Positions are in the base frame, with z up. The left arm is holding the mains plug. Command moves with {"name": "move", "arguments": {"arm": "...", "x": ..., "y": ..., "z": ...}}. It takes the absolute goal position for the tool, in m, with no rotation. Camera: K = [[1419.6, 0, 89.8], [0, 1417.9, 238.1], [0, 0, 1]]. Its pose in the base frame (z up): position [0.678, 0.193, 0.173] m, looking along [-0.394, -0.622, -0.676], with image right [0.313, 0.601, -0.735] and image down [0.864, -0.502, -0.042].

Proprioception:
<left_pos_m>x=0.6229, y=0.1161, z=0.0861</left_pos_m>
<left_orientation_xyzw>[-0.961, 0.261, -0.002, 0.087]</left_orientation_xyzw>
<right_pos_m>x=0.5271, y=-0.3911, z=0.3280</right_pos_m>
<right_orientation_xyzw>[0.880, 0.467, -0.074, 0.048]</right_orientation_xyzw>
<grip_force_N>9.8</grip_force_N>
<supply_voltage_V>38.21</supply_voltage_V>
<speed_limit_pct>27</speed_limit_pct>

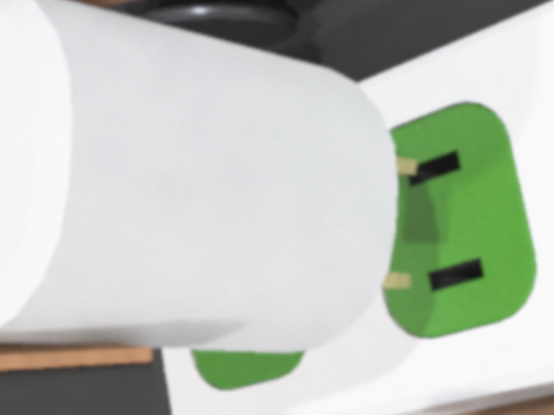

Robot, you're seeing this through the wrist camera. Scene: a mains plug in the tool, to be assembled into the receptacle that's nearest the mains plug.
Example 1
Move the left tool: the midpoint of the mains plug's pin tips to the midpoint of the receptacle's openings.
{"name": "move", "arguments": {"arm": "left", "x": 0.6235, "y": 0.1186, "z": 0.0793}}
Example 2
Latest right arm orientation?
[0.880, 0.467, -0.074, 0.048]
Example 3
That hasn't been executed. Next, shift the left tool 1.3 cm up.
{"name": "move", "arguments": {"arm": "left", "x": 0.6229, "y": 0.1161, "z": 0.0991}}
